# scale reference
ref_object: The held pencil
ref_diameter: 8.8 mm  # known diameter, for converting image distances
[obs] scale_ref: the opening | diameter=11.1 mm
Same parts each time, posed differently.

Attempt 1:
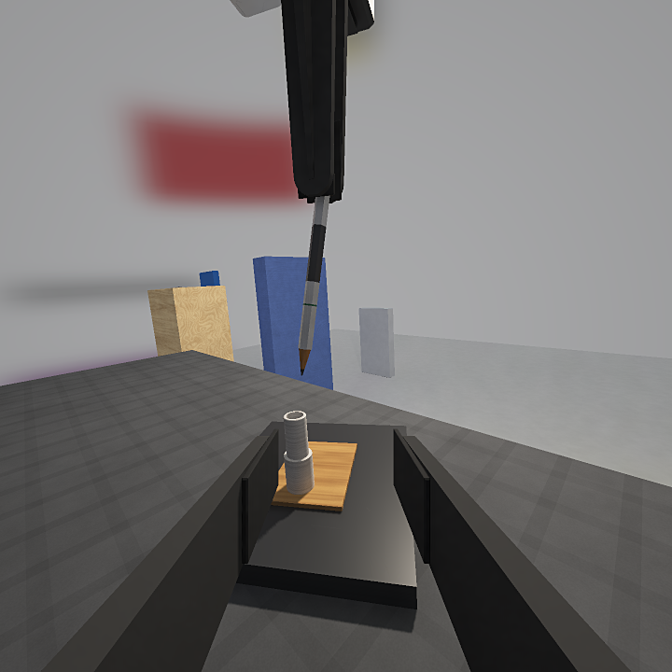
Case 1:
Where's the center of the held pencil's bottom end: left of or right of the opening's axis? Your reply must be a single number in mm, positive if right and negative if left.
6.4
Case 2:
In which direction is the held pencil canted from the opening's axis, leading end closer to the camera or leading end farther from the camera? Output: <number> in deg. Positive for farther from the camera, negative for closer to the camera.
-5
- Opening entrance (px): [294, 415]

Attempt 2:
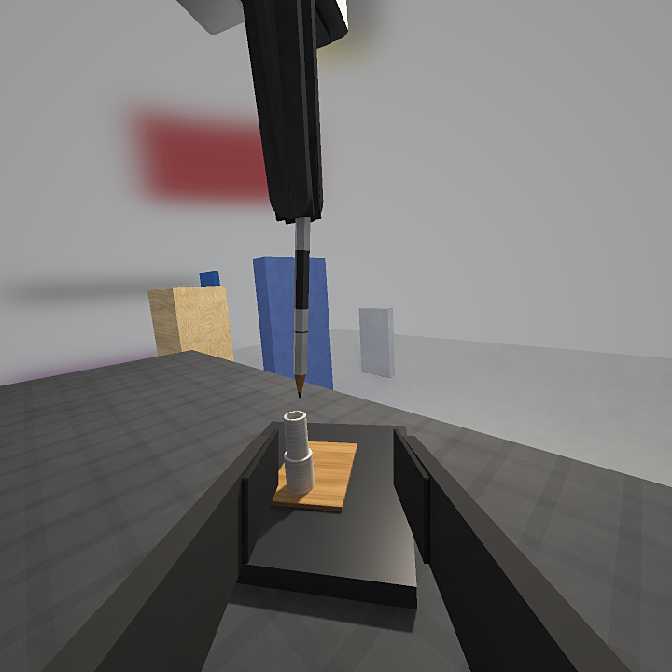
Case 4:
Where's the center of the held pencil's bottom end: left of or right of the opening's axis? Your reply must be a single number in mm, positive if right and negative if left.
4.0
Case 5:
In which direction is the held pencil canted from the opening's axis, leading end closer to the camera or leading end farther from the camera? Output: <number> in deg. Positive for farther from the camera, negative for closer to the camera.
4
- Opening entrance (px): [294, 415]

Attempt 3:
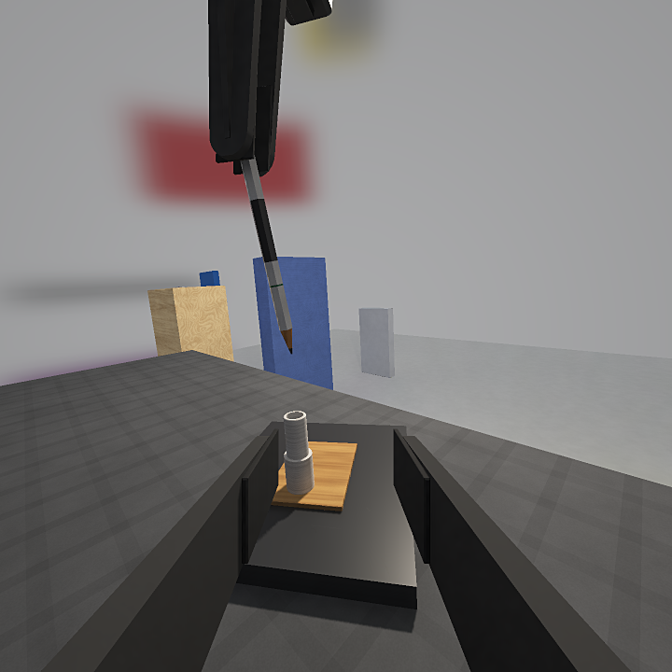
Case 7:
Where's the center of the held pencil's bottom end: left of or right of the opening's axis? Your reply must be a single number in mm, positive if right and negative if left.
1.4
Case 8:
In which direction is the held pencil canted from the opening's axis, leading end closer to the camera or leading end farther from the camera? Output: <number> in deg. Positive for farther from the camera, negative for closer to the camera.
4
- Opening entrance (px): [294, 415]

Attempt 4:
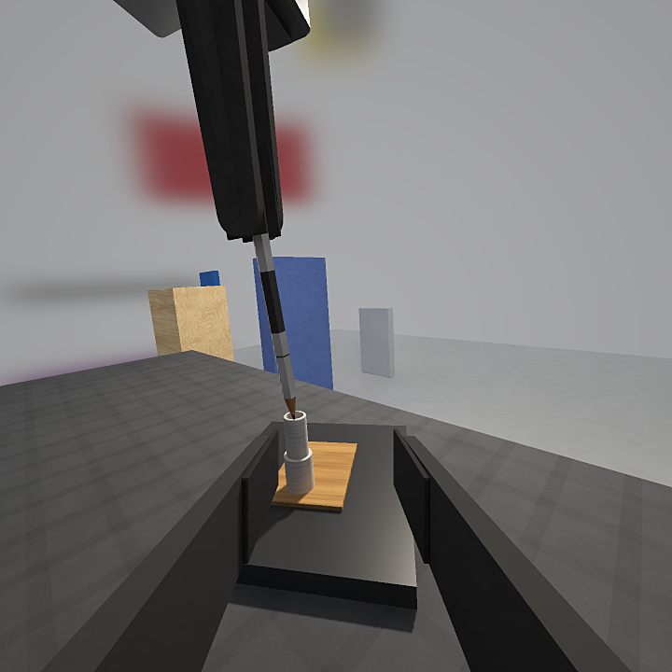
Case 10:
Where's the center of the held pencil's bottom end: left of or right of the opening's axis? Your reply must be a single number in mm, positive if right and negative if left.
-0.6
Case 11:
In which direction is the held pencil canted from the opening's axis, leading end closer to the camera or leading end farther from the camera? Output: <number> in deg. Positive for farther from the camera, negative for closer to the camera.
8
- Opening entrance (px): [294, 415]

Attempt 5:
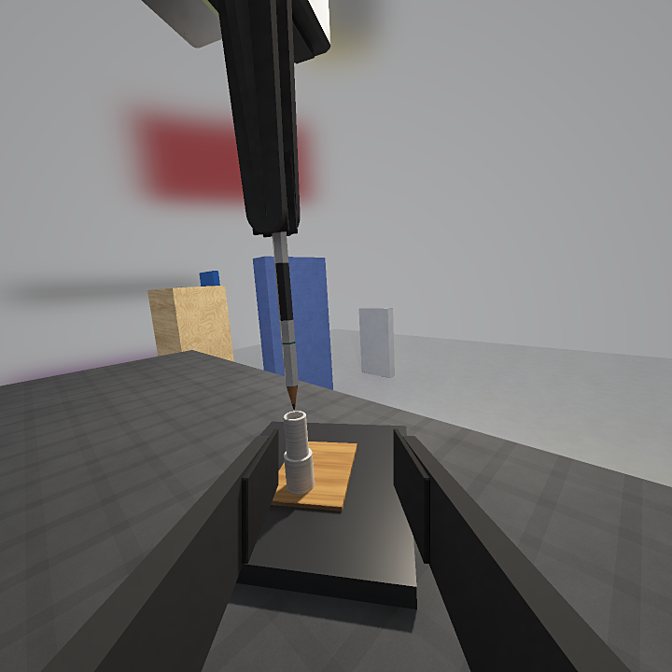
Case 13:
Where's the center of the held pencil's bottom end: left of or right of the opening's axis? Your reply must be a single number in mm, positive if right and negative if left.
0.0
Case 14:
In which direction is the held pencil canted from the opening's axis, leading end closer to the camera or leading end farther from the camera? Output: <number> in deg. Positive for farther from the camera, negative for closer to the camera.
0
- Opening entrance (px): [294, 415]

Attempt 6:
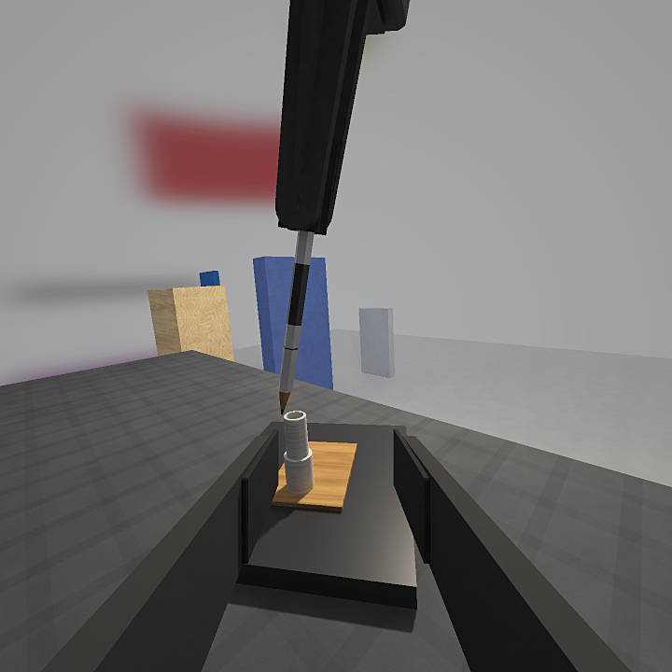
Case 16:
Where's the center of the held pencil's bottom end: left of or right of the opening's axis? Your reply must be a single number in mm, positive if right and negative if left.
-7.7
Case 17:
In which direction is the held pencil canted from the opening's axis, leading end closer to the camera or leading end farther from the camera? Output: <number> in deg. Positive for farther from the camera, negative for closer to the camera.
7
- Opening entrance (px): [294, 415]
